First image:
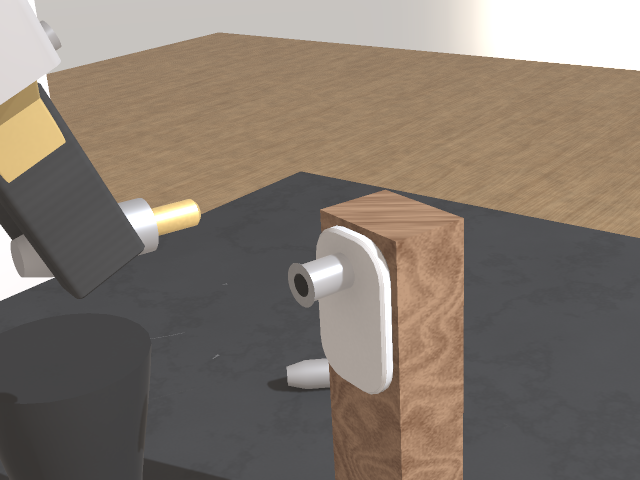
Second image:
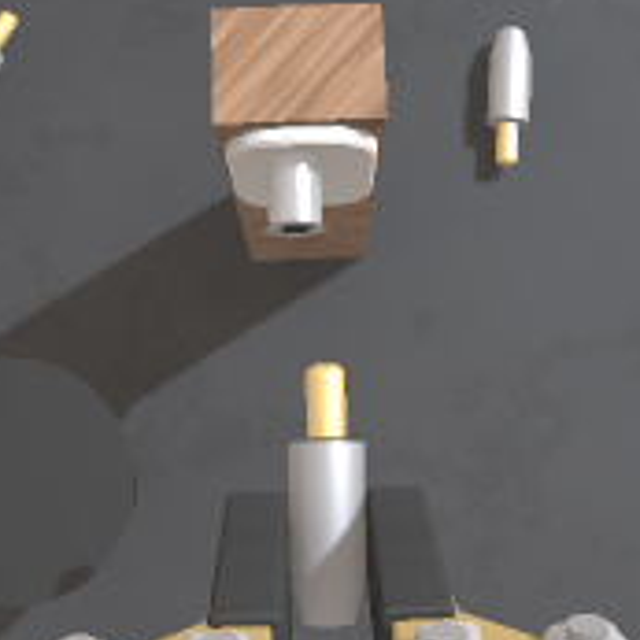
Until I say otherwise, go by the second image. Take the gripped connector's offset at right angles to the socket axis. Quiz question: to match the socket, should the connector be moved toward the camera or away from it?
Away from it
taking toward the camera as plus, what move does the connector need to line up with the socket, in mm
-26.2 mm
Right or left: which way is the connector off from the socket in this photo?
It's off to the right.
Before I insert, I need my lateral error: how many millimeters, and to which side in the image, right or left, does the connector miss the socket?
3.7 mm, right
